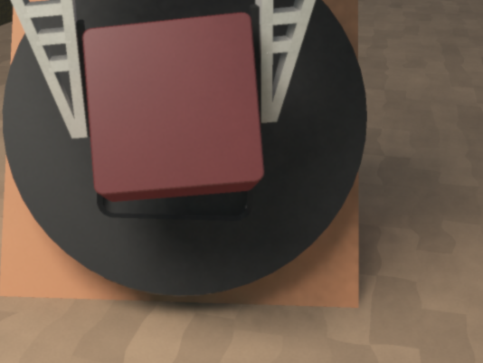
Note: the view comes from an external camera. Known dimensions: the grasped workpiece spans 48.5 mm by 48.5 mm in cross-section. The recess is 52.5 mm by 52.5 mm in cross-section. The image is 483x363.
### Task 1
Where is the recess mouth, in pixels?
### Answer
(175,142)
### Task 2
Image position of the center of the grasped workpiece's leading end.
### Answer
(174,123)
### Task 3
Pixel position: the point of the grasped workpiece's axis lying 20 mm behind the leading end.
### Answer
(173,112)
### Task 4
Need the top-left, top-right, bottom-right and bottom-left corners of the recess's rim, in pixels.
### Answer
(106,71), (249,73), (247,215), (101,211)
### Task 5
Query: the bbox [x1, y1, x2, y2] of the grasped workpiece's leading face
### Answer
[95, 42, 254, 202]
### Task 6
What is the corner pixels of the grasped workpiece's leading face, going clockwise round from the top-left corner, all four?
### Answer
(95,57), (242,42), (254,190), (106,202)
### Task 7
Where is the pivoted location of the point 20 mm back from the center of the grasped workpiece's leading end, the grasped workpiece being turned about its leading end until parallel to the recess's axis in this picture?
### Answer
(175,106)
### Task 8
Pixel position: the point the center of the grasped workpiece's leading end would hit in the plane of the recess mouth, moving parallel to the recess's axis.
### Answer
(172,141)
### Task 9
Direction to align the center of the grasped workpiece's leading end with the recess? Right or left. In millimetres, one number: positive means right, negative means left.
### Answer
+1.2
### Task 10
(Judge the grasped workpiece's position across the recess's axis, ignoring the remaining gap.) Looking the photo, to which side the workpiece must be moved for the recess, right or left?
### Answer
Right
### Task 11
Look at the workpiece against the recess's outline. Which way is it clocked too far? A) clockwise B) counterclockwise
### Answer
B
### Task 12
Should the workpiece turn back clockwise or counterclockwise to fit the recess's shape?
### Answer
clockwise
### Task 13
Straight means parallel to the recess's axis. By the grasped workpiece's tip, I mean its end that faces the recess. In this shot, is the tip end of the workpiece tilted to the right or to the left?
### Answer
It's tilted to the right.
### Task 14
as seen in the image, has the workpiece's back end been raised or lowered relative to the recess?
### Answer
it's been lowered.
